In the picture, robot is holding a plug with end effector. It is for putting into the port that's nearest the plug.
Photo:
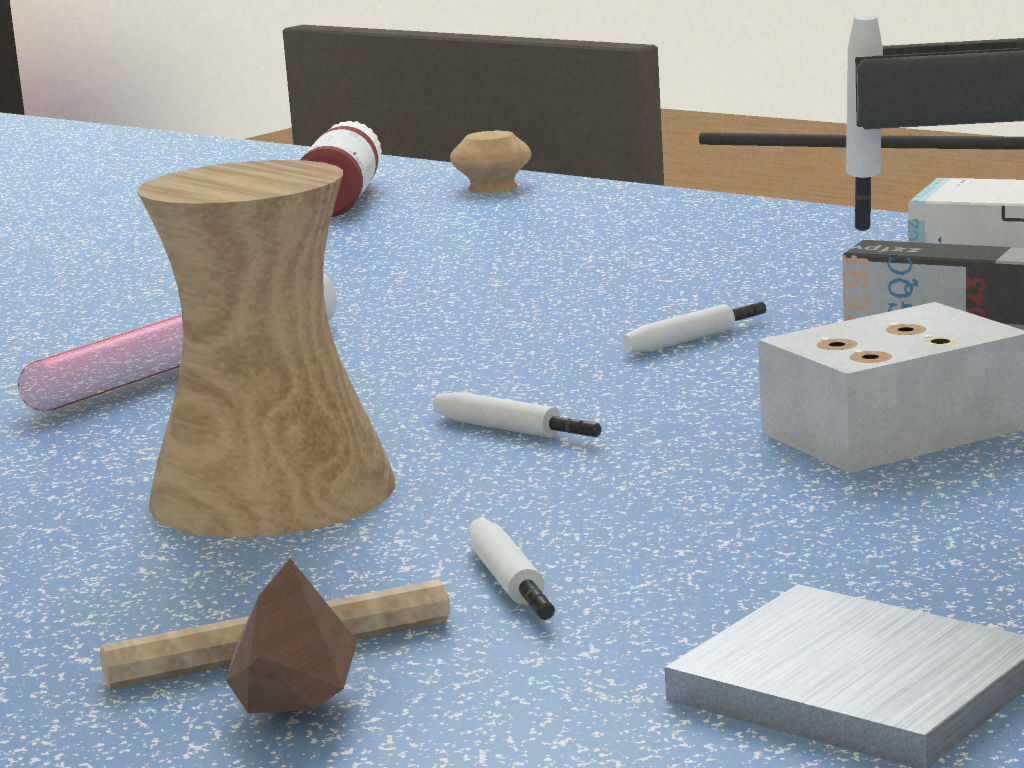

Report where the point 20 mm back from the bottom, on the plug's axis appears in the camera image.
(863, 145)
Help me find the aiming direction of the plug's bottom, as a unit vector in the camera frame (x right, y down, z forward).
[0.06, 0.88, 0.47]
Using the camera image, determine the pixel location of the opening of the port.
(870, 356)
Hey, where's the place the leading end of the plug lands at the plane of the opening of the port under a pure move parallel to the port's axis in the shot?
(865, 360)
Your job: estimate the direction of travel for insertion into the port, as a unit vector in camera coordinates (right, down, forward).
[0.07, 0.96, 0.29]
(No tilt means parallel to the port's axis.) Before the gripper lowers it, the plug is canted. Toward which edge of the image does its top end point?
Right
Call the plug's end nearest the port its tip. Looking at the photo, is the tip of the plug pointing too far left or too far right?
It's pointing too far left.
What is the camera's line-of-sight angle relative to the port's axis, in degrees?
74
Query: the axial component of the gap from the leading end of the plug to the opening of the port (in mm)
30.5
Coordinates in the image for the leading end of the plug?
(862, 228)
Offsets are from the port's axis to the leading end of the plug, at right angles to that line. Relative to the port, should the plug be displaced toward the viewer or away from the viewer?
Away from the viewer
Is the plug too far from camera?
No
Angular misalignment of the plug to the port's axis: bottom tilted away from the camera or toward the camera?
Away
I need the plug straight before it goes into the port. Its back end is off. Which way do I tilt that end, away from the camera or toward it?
Away from the camera.
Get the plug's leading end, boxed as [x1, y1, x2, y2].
[856, 226, 868, 231]
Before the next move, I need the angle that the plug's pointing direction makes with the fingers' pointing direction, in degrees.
89
